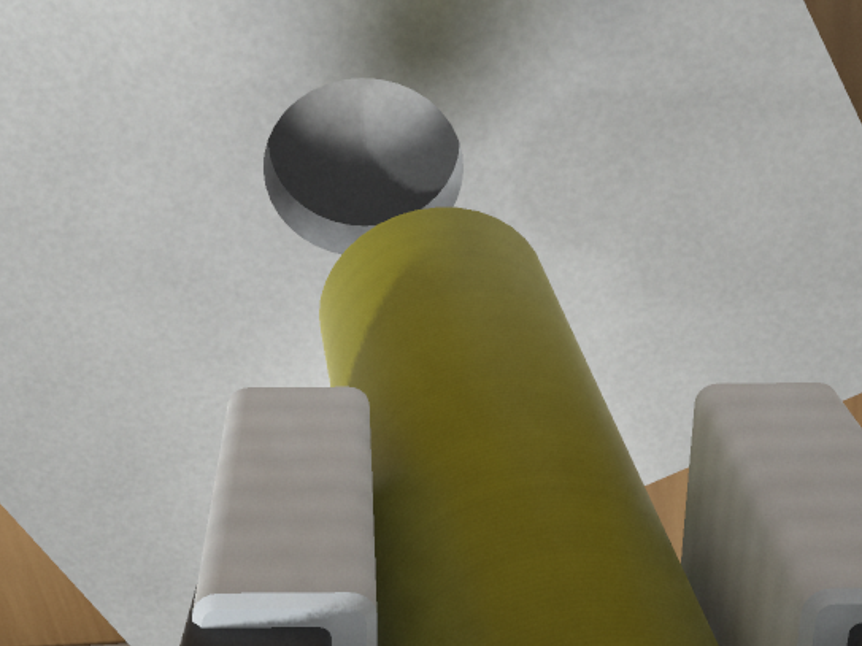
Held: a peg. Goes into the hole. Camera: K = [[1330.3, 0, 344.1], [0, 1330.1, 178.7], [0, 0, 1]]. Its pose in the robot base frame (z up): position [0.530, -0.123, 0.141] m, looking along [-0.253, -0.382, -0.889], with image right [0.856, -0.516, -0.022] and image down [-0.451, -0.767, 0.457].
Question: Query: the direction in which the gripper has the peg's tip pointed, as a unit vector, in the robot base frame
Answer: [-0.11, 0.09, -0.99]
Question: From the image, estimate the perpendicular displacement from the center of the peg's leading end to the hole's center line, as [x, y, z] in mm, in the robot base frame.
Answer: [-6.1, 1.3, 0.0]
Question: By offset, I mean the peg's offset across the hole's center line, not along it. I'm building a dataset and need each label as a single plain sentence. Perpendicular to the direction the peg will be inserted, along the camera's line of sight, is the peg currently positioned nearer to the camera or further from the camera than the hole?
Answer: It is positioned nearer to the camera.
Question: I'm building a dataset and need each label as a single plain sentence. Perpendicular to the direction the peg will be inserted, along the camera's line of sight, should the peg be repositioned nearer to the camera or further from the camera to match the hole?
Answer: It should be repositioned further from the camera.
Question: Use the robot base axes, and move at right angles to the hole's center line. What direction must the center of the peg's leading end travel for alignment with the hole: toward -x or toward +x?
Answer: -x
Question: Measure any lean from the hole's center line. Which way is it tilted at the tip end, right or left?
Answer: left
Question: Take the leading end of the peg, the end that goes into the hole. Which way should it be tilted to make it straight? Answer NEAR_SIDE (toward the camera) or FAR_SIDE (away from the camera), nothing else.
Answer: FAR_SIDE
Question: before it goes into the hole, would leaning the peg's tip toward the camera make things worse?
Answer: yes
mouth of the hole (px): (363, 170)
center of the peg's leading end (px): (433, 307)
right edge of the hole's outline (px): (463, 168)
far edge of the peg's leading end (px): (434, 399)
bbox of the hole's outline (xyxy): [263, 78, 462, 256]
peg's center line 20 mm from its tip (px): (486, 475)
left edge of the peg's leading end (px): (319, 318)
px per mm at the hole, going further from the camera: 9.0
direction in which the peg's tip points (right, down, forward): [-0.12, -0.47, 0.87]
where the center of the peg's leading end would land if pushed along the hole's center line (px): (423, 153)
